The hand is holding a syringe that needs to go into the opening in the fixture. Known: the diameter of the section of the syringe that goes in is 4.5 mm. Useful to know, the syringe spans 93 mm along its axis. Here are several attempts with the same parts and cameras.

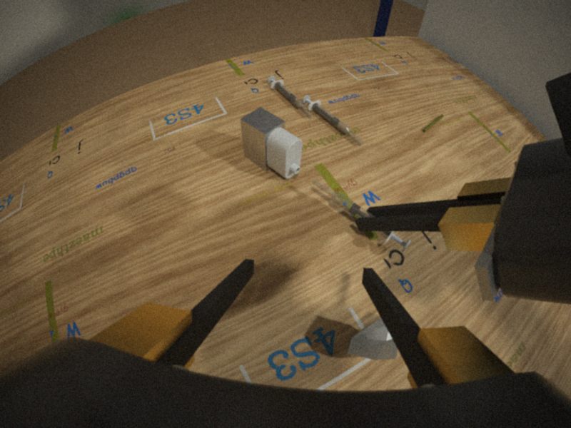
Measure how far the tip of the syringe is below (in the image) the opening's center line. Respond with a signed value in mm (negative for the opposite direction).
0
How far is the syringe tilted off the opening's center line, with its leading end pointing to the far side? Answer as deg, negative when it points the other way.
-1
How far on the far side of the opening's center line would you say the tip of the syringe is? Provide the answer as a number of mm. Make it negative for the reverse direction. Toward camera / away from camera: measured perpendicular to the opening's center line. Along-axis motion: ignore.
-1
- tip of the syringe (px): [313, 181]

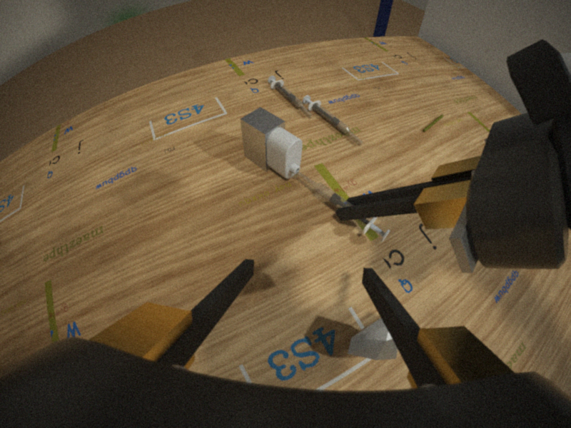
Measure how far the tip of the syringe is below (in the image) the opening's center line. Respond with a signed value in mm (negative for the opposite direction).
2
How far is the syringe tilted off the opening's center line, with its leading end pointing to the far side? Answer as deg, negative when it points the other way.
3
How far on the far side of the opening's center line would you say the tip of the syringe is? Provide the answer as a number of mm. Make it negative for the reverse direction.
3
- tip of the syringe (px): [297, 172]

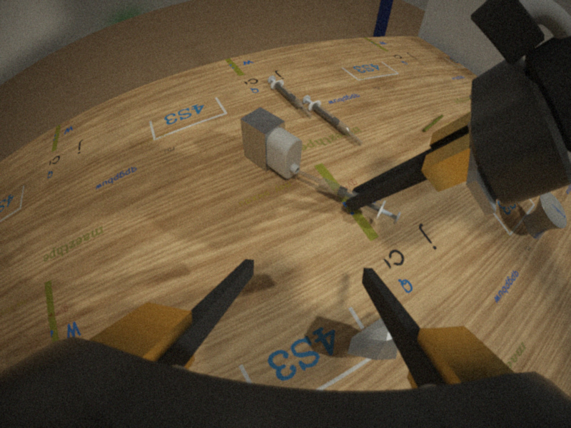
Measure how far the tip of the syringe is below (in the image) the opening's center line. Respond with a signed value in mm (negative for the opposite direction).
0
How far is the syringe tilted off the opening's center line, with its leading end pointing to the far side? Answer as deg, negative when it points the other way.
-4
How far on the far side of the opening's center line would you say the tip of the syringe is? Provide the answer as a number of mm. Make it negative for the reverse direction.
1
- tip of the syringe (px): [298, 171]

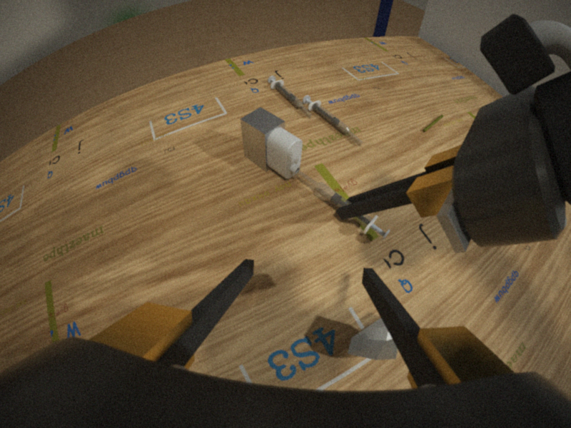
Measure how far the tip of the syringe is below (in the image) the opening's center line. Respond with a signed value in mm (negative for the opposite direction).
1
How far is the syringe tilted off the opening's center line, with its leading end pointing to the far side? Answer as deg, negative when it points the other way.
0
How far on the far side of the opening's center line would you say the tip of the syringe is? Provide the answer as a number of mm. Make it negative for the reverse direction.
3
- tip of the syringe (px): [298, 171]

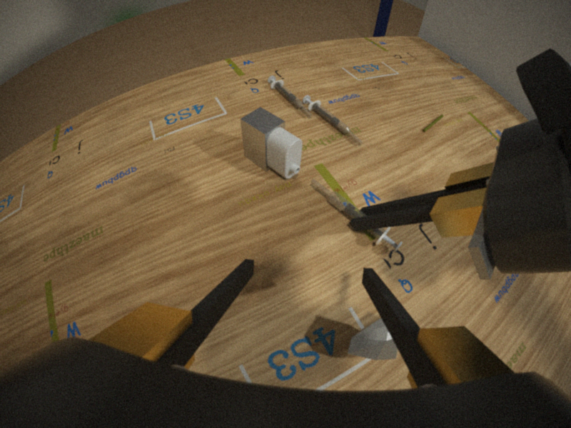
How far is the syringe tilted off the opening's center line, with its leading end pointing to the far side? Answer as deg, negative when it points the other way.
1
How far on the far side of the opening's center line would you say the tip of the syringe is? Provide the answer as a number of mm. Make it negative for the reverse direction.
7
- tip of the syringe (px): [312, 180]

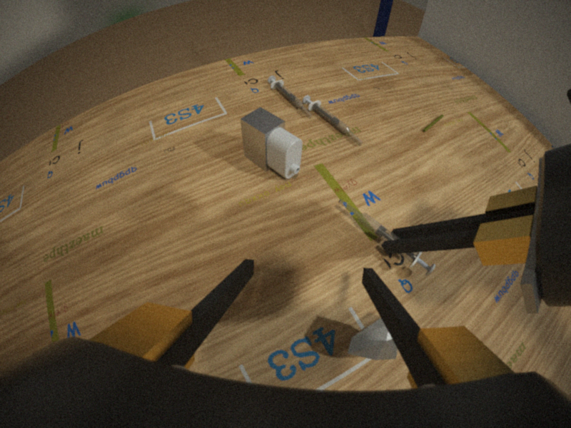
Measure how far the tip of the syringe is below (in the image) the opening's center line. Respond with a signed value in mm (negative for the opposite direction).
0
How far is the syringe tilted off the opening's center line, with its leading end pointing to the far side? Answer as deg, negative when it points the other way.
0
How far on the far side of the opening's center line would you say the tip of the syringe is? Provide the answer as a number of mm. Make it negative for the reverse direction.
0
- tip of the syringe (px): [339, 200]
